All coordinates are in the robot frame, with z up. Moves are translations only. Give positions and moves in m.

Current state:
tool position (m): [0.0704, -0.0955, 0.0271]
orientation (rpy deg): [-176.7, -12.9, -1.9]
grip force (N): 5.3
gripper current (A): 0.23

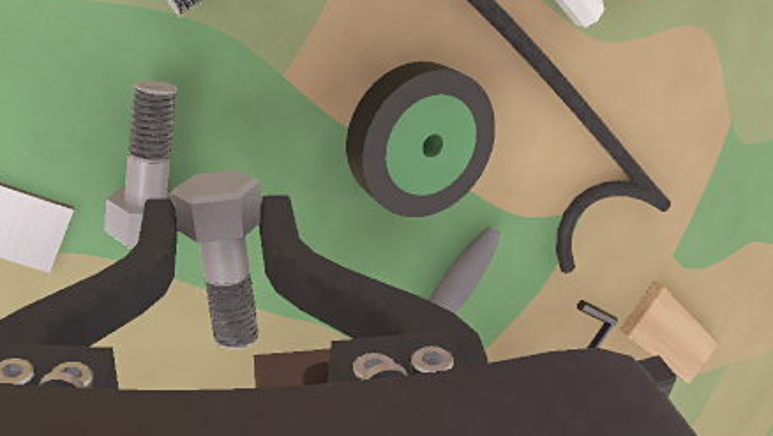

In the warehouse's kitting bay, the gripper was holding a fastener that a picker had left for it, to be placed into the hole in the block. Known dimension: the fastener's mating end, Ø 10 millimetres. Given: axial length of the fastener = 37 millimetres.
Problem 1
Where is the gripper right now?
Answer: [0.0704, -0.0955, 0.0271]
